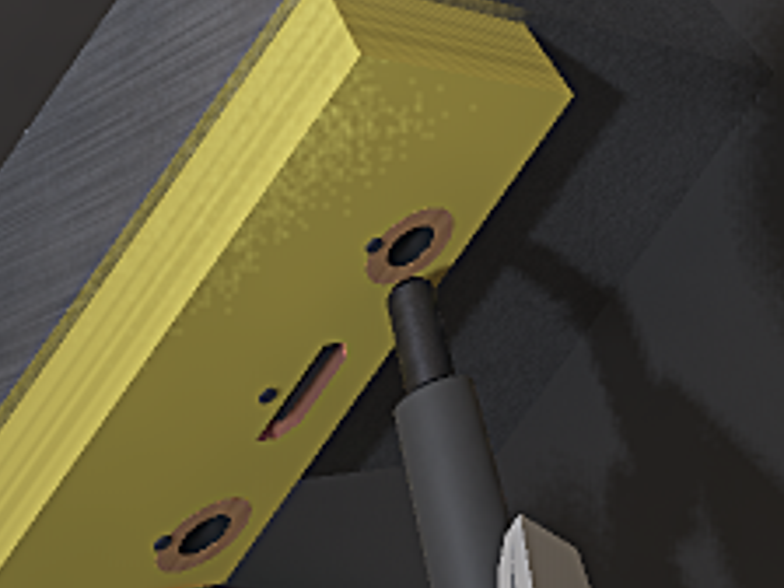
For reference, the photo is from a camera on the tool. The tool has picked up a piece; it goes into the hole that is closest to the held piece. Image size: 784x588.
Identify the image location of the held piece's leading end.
(407, 285)

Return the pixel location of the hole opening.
(410, 246)

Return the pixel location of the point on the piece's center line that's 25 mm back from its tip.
(474, 565)

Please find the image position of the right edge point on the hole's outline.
(433, 230)

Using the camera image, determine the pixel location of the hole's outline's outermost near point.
(404, 232)

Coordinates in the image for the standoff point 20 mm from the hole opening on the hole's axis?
(491, 417)

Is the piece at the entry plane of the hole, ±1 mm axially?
no

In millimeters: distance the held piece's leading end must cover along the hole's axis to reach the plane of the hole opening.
4.1 mm

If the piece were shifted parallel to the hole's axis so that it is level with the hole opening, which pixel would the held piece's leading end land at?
(392, 252)

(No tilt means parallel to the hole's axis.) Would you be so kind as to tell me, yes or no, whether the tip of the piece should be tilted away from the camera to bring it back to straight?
Yes

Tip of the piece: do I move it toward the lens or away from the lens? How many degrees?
Away from the lens, 8°

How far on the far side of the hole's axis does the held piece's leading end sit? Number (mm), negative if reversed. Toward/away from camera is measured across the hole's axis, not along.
-1.0

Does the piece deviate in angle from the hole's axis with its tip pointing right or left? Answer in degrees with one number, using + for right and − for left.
12

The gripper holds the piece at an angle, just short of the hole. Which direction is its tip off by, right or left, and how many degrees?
Right, 12 degrees
